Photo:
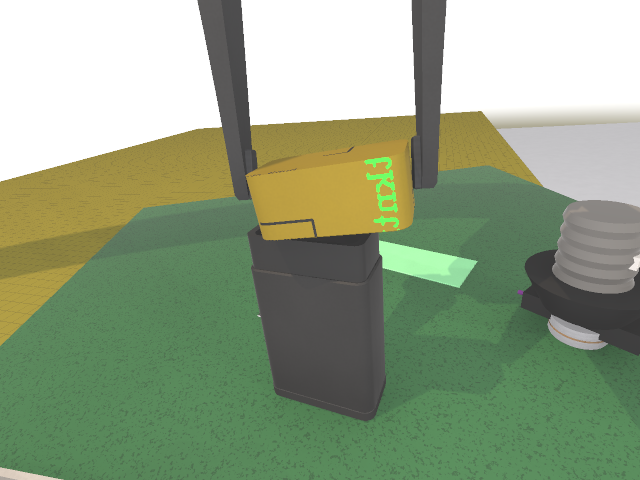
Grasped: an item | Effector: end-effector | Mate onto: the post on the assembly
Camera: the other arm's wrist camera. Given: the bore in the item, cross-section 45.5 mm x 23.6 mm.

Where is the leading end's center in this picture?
(339, 220)

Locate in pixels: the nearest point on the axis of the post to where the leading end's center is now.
(310, 213)

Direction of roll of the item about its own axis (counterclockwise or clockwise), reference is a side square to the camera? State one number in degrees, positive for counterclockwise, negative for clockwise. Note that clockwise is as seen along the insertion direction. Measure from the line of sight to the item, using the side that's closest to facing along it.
-17

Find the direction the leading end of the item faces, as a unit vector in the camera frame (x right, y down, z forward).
[0.20, 0.91, 0.36]

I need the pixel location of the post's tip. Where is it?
(312, 227)

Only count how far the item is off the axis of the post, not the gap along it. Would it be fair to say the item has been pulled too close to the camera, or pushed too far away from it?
pulled

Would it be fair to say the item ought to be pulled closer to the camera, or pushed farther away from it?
pushed

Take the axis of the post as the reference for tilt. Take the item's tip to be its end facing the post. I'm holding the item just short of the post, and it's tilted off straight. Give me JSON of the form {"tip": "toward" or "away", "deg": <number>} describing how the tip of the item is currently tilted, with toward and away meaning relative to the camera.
{"tip": "toward", "deg": 3}

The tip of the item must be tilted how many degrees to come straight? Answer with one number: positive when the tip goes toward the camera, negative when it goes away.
-3°

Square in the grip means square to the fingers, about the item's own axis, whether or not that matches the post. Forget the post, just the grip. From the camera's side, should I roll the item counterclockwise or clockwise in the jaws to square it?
counterclockwise

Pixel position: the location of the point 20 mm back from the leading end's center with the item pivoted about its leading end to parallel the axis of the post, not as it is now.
(334, 160)

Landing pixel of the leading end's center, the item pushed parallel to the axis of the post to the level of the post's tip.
(340, 235)

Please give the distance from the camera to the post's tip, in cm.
13.0 cm

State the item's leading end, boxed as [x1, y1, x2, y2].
[257, 200, 415, 242]

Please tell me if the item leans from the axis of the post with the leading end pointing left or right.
right

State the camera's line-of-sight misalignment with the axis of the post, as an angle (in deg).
67°

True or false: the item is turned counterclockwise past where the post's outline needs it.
True

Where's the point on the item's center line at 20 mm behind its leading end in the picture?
(327, 161)

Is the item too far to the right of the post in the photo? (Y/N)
Y

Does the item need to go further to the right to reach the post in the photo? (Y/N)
N
